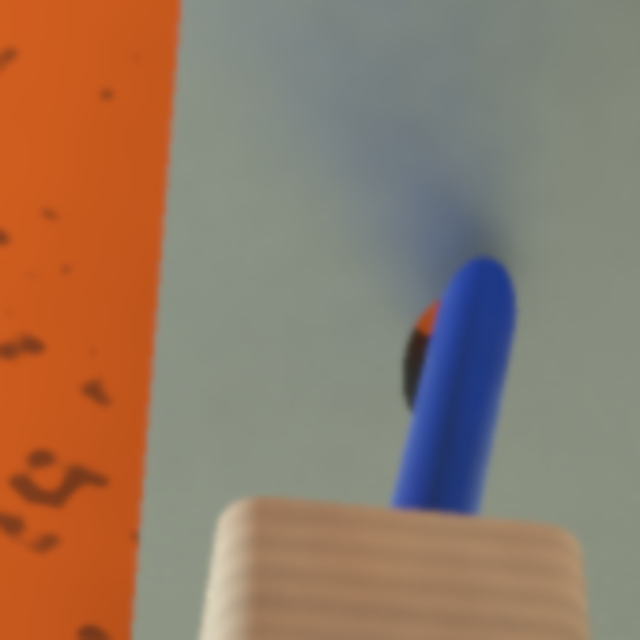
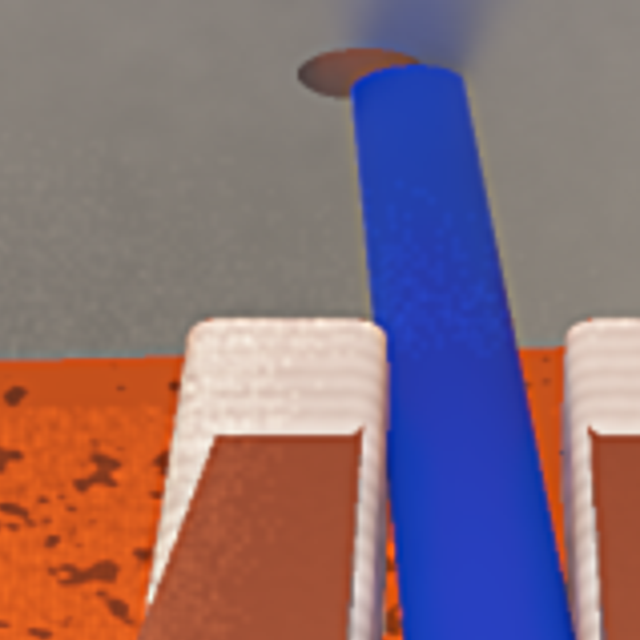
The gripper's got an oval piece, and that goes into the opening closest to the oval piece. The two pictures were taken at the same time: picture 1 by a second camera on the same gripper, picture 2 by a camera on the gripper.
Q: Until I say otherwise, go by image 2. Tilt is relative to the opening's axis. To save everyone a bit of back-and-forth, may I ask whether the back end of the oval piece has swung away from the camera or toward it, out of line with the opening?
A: Toward
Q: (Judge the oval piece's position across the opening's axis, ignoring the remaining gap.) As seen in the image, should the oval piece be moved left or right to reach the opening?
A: Left
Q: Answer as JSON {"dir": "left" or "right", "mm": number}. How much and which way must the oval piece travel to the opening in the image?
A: {"dir": "left", "mm": 3.0}
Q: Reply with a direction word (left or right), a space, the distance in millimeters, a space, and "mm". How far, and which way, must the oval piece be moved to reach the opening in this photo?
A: left 3.0 mm
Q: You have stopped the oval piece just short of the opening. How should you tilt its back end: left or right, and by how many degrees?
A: Left, 5°
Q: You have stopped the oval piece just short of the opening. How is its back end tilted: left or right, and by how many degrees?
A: Right, 5°
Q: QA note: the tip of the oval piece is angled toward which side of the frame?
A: Left
